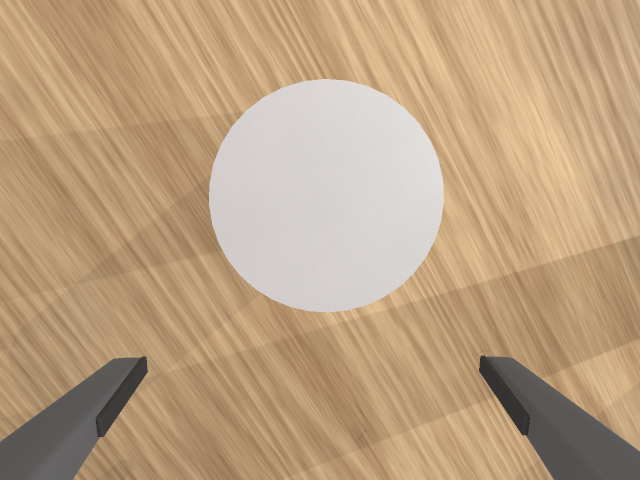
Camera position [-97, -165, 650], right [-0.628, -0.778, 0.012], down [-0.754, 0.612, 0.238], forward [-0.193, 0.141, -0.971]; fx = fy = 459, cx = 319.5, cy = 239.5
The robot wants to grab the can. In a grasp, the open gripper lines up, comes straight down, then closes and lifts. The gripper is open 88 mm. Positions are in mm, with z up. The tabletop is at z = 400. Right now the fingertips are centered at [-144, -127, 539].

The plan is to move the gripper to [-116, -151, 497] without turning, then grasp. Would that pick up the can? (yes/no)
yes

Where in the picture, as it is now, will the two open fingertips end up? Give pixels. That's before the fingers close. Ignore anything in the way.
[185, 199] and [447, 200]
